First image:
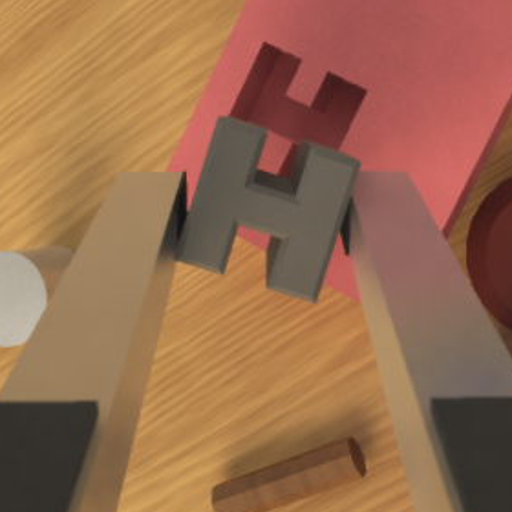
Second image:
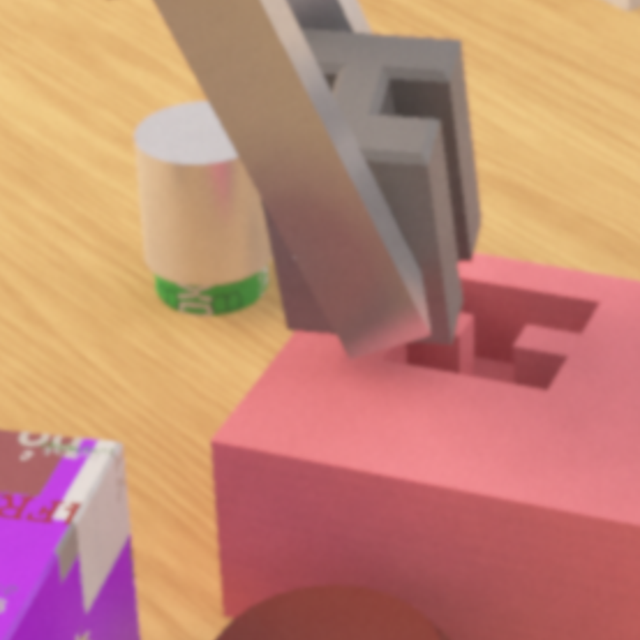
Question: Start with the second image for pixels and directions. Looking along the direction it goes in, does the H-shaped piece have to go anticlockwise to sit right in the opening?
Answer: No
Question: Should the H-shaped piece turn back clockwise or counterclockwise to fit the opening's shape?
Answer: clockwise
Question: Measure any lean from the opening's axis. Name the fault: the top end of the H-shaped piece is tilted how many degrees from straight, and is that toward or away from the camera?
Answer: 17 degrees toward the camera
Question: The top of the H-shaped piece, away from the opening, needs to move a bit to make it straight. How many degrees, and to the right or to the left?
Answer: 4° to the right
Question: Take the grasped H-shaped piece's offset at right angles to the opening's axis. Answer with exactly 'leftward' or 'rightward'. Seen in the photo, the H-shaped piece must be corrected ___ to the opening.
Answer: rightward
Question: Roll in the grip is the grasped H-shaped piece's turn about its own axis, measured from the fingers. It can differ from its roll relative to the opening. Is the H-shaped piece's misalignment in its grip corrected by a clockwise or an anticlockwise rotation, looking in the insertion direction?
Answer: Anticlockwise
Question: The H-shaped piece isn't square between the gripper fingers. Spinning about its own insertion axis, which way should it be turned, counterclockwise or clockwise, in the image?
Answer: counterclockwise
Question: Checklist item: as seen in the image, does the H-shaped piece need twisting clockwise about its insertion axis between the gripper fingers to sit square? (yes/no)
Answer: No
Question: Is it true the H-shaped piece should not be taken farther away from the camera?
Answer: Yes
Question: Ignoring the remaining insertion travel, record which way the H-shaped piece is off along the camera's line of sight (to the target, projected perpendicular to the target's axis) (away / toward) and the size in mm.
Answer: Away, 1 mm
